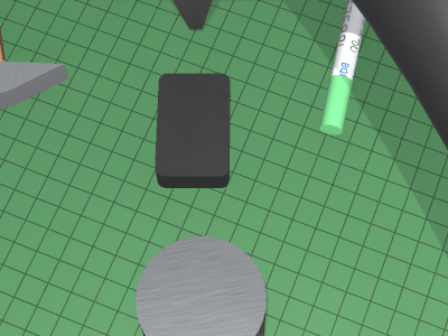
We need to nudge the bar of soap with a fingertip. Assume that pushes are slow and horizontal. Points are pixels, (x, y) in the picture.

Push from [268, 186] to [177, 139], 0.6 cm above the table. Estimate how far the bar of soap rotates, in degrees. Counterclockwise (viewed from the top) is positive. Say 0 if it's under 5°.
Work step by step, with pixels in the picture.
In the picture, it goes mostly left.
The center of mass is at [193, 130].
The push's line passes below the center of mass.
Pushing left, below the center of mass, turns it clockwise.
Answer: -33
